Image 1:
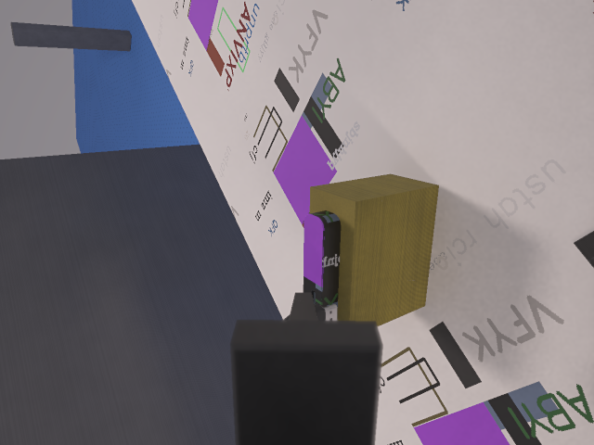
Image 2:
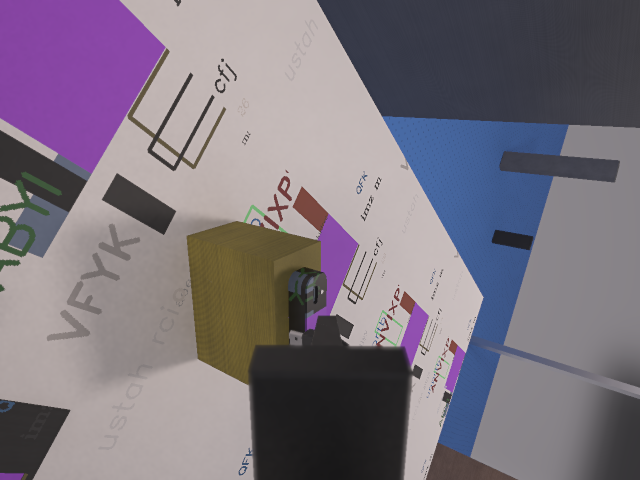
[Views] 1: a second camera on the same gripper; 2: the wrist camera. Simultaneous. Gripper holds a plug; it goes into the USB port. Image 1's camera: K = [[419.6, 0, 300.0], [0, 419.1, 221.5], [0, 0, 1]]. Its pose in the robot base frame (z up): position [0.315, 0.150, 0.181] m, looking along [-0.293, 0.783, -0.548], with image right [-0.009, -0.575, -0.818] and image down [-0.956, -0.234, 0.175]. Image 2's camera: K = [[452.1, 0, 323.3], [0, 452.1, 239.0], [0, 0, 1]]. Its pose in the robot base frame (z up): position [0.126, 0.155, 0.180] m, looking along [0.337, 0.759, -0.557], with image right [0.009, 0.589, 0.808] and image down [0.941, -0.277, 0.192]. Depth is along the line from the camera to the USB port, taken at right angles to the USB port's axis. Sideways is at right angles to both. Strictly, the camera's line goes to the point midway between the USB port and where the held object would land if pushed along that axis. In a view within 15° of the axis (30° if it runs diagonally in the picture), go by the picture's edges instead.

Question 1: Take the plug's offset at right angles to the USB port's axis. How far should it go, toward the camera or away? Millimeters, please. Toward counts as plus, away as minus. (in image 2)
-17.5 mm
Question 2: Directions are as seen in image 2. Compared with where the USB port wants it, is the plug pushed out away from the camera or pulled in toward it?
Pulled in
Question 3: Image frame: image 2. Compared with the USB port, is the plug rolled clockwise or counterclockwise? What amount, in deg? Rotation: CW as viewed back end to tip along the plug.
0°
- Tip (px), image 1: (335, 312)
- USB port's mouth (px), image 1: (313, 298)
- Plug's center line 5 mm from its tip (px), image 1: (326, 315)
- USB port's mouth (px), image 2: (315, 294)
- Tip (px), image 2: (291, 339)
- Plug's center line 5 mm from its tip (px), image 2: (301, 342)
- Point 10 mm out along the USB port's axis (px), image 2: (333, 300)
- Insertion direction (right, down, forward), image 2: [-0.81, -0.19, 0.56]
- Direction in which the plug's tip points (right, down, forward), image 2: [-0.87, -0.11, 0.48]
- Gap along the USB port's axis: 7.6 mm
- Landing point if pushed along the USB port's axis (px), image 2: (277, 333)
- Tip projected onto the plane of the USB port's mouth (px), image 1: (349, 307)
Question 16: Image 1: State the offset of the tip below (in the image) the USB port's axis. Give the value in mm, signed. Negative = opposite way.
+9.3
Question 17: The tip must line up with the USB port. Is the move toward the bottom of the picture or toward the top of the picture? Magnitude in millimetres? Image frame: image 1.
Up, 9.3 mm
